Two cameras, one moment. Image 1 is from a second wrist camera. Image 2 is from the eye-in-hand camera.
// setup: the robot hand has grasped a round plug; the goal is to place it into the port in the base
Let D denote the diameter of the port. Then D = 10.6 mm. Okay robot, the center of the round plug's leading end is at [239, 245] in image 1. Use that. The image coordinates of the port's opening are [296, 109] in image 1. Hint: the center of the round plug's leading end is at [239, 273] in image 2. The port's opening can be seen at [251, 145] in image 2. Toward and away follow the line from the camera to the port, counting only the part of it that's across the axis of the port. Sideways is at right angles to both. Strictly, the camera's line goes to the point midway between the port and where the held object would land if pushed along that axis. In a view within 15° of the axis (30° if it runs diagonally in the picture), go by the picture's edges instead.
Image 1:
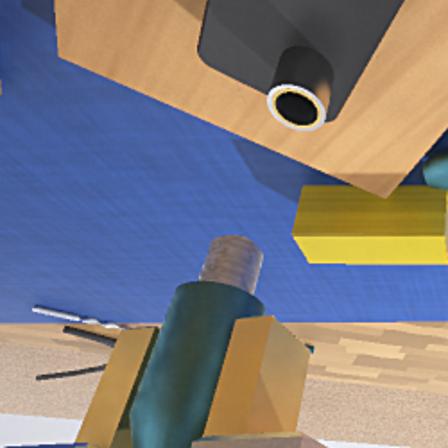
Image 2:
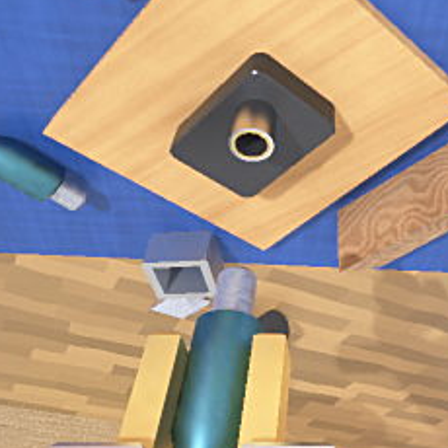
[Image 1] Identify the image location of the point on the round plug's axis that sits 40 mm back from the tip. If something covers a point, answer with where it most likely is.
[179, 440]
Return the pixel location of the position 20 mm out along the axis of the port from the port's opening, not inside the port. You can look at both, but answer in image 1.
[281, 168]
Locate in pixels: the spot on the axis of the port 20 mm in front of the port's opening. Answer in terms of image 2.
[243, 191]
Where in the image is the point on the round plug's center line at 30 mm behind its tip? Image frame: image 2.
[216, 397]
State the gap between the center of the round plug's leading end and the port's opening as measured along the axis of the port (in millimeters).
44.8 mm
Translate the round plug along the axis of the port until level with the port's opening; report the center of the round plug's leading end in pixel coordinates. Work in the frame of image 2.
[257, 154]
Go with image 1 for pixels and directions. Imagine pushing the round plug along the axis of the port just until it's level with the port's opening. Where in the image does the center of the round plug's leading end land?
[282, 96]
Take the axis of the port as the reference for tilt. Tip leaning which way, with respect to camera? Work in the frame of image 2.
Toward the camera.
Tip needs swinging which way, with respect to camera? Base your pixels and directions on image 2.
Away from the camera.
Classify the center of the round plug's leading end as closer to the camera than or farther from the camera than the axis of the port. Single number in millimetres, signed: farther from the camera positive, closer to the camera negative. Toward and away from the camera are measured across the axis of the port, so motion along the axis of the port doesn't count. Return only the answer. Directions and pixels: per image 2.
3.7
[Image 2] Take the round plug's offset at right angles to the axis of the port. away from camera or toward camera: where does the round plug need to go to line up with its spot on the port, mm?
toward camera, 3.7 mm
